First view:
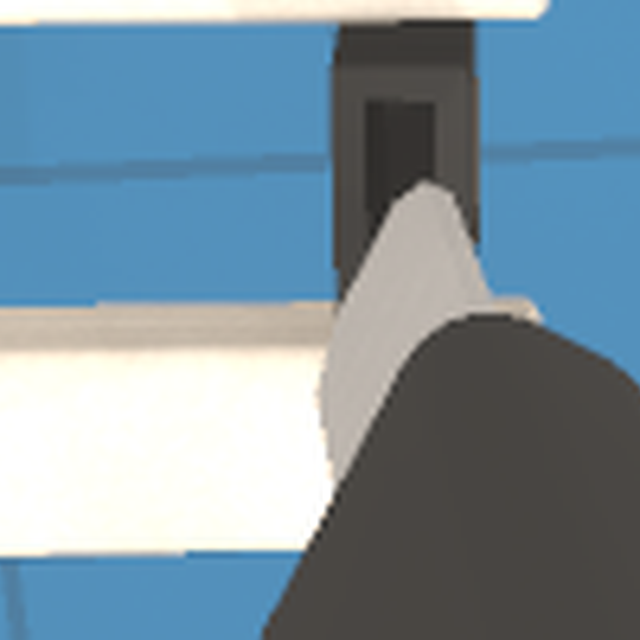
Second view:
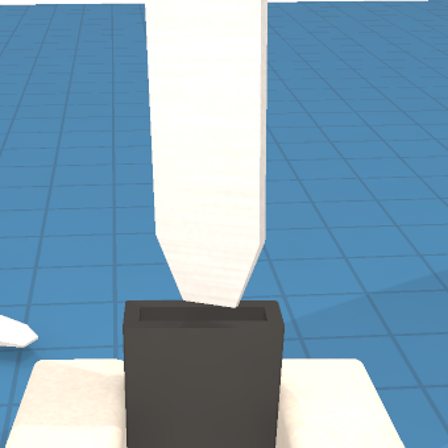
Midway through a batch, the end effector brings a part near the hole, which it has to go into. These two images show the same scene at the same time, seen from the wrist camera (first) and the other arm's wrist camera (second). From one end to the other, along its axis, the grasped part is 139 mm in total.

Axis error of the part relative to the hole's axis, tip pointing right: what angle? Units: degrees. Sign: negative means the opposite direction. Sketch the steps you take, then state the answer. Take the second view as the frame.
Tip at [210, 302]
20 mm back along its center line: [207, 131]
If it were straight, that would be at [214, 134]
The difference has a component of 7.5 px left
At about 9.2 px/mm, that's 7.5 / 9.2 = 0.8 mm
Its back end leans asin(0.8 / 20) = 2° that way, so its tip points right
Final answer: 2
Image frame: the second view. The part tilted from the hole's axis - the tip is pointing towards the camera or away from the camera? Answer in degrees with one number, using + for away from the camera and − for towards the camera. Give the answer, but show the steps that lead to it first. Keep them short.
If it were straight, the part would be seen about 65° from end-on
It's seen about 70° from end-on
Its back end leans 70 - 65 = 5° away from the camera, so its tip points towards the camera
Final answer: -5
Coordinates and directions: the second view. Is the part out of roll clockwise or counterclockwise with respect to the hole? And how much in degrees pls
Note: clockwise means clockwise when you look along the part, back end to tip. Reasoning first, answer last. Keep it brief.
Across its tip, its midline runs from [184, 299] to [236, 306]
Matched to the hole, that would run from [181, 303] to [239, 301]
So it's rolled about 28° clockwise
Final answer: clockwise, 28 degrees
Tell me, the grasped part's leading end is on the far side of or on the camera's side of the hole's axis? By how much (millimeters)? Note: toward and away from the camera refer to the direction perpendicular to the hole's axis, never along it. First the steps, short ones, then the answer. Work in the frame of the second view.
The second view: tip at [210, 302], hole at [202, 313]
The first view: tip at [373, 260], hole at [402, 236]
Let g be the gap along the axis, d the offset away from the second view's camera, and s the offset to the right in the second view
s ≈ 0.9 mm
In the second view it looks 1.3 mm out along the axis: 0.9 g + 0.44 d = 1.3
In the first view it looks -1.4 mm across the axis (right is positive): 1.0 d + 0.07 s = -1.4
Solving: g = 2.2 mm, d = -1.5 mm
Final answer: camera's side, 1.5 mm
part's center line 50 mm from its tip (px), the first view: [445, 524]
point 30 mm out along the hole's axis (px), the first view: [385, 396]
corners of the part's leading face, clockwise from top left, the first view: [394, 203], [408, 210], [353, 316], [339, 309]
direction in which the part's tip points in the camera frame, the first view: [-0.14, -0.40, 0.90]
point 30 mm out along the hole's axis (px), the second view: [208, 55]
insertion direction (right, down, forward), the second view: [-0.01, 0.87, 0.49]
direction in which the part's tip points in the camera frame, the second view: [0.03, 0.92, 0.40]
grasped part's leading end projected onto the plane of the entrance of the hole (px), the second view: [209, 319]
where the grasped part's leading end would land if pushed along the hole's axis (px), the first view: [375, 249]
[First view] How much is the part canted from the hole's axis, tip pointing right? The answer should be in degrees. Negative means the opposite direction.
-5
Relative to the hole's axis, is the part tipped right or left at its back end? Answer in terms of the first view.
right
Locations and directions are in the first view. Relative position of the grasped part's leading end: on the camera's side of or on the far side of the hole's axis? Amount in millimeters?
far side, 1.0 mm
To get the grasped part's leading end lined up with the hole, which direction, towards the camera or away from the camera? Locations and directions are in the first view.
towards
